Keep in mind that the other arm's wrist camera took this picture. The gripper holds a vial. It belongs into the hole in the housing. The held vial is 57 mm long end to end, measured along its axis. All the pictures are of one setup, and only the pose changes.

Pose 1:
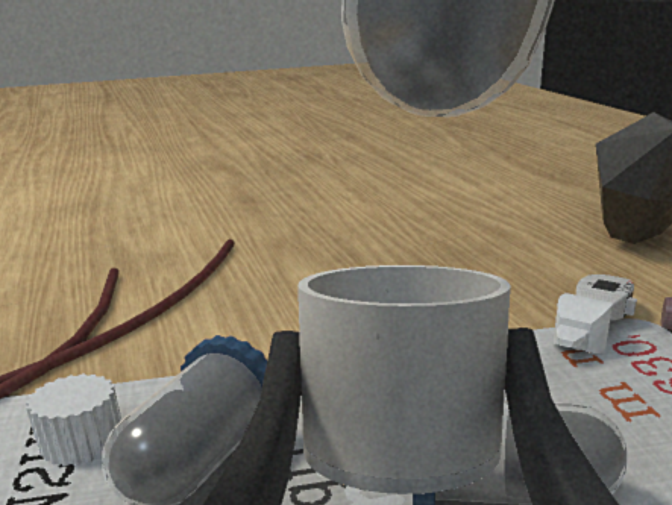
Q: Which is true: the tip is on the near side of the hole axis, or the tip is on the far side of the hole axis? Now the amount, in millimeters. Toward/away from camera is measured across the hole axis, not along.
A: 1 mm to the far side

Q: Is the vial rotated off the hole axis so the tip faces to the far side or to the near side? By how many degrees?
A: 17 degrees to the far side

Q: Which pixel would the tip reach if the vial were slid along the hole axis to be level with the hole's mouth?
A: (415, 281)

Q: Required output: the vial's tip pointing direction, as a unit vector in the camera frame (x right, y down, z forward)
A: [-0.21, 0.80, 0.57]

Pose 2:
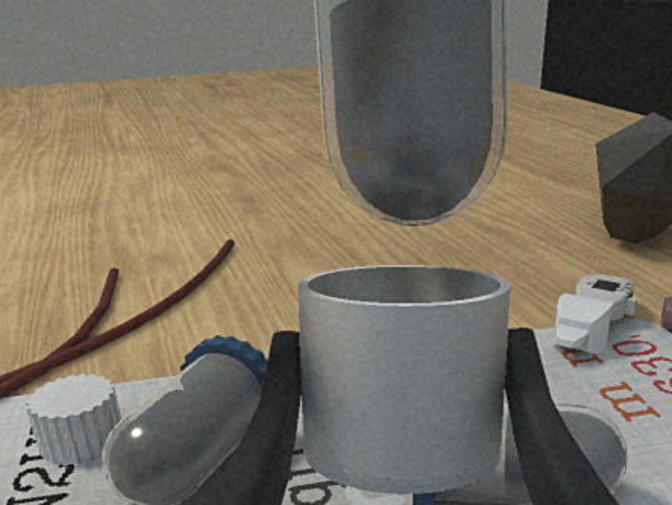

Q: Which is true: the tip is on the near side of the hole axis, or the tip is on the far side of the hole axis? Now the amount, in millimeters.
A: 3 mm to the far side

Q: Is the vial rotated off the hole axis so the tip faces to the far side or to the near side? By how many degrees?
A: 4 degrees to the near side

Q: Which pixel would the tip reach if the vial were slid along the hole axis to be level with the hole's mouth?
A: (416, 279)

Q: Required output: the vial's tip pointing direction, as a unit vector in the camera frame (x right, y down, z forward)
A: [0.05, 0.97, 0.23]
